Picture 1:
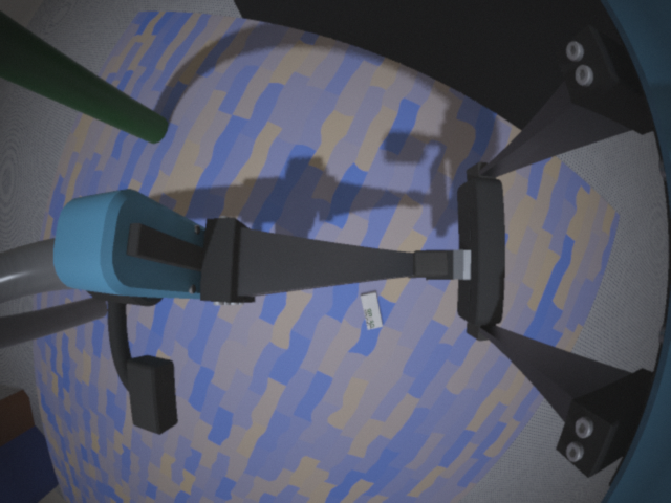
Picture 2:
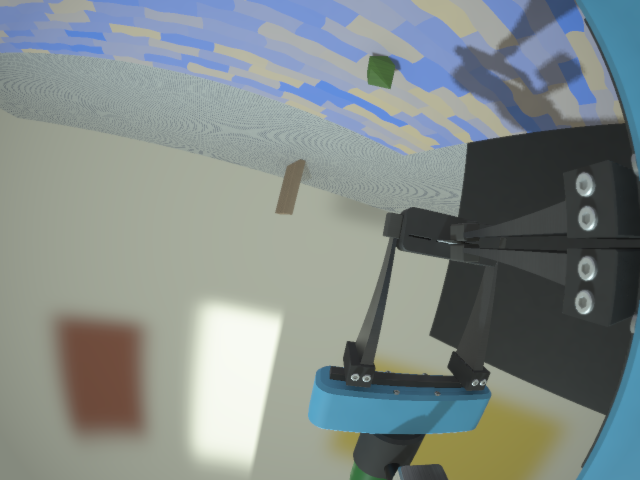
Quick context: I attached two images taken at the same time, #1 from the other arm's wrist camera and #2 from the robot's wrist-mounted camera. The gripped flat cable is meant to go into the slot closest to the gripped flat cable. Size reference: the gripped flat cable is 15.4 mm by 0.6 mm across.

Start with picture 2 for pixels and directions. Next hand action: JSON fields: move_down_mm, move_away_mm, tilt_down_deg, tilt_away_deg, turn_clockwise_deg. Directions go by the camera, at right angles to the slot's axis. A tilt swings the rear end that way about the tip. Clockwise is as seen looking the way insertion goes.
{"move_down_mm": 0.1, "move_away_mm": 0.2, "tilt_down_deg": 0, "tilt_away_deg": 0, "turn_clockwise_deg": 0}

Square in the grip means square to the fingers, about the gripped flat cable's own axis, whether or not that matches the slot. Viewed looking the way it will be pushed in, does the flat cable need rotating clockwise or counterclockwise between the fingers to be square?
counterclockwise

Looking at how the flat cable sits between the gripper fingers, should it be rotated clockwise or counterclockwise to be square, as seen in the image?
Counterclockwise
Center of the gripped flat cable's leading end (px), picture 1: [470, 264]
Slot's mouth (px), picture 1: [470, 264]
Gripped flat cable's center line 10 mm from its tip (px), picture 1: [453, 264]
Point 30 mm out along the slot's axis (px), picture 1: [417, 264]
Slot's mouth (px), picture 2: [447, 242]
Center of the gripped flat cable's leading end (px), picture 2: [446, 242]
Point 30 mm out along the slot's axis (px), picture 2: [469, 242]
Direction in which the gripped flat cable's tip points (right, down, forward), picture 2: [0.01, 0.01, 1.00]
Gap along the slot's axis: 0.2 mm
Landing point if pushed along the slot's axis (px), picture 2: [446, 242]
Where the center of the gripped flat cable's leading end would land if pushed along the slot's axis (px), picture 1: [470, 264]

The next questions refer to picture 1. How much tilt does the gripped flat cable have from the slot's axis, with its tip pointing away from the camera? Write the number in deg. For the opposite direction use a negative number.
0
